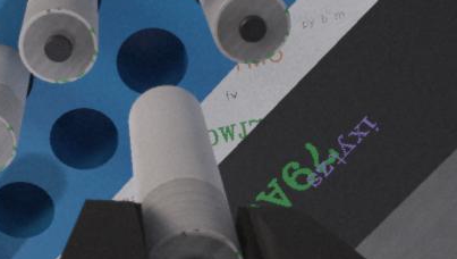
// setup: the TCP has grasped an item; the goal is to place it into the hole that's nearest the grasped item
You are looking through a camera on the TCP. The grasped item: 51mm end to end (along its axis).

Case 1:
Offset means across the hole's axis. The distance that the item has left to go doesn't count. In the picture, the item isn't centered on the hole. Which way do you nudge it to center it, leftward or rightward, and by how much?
Leftward, 0.8 mm

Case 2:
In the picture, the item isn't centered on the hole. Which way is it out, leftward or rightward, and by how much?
Rightward, 0.8 mm
